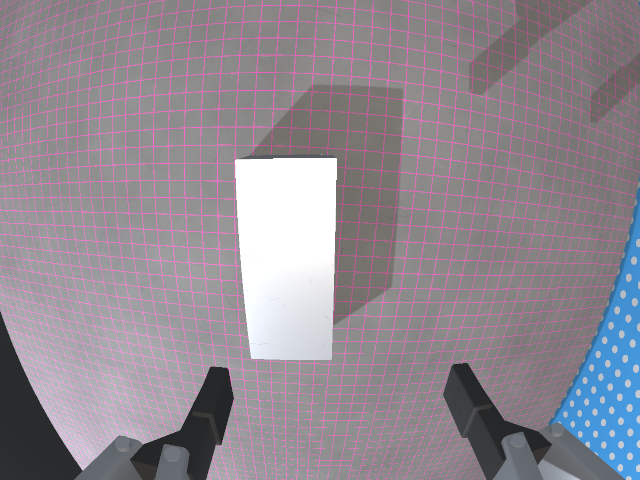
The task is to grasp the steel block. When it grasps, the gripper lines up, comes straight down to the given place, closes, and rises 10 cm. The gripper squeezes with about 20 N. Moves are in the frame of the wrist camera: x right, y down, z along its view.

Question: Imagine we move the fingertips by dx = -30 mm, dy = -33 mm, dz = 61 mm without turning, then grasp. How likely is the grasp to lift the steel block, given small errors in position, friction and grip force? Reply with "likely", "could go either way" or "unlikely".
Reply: could go either way

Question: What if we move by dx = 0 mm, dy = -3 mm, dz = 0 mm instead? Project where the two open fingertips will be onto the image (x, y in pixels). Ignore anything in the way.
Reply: (230, 376) and (447, 372)

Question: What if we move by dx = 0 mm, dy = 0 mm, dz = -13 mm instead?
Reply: (220, 400) and (459, 395)

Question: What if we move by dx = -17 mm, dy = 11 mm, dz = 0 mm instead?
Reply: (190, 404) and (399, 410)

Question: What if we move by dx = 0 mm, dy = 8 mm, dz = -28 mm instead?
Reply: (210, 448) and (474, 439)

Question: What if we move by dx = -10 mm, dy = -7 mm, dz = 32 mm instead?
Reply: (228, 337) and (402, 338)

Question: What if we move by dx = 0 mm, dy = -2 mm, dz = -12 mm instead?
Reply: (221, 392) and (459, 387)

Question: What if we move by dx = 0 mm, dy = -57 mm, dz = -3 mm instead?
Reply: (223, 219) and (458, 223)

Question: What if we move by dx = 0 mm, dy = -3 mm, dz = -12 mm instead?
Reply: (221, 391) and (459, 386)
